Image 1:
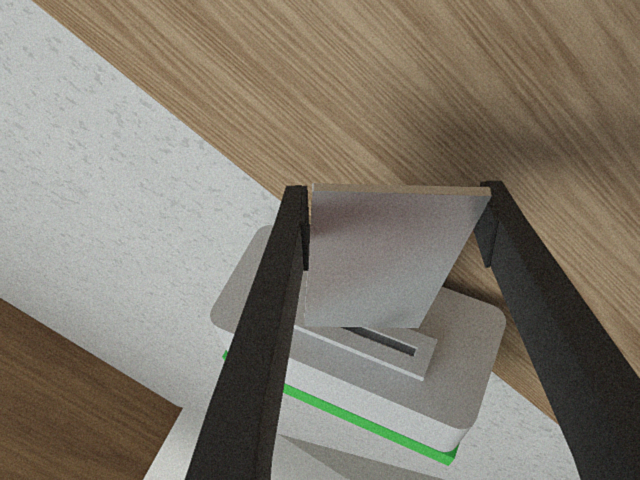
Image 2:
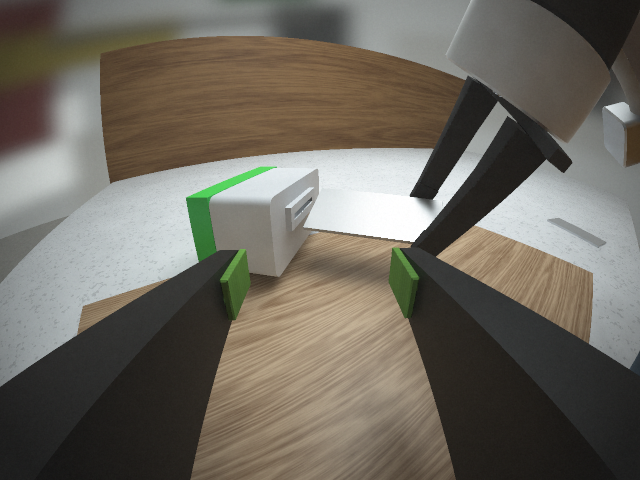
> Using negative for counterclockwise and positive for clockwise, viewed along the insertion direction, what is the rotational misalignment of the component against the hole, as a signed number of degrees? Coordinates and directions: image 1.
-24°
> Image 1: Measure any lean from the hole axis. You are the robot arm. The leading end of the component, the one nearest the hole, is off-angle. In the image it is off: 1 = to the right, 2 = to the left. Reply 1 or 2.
2
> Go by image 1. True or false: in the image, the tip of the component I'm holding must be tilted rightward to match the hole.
True
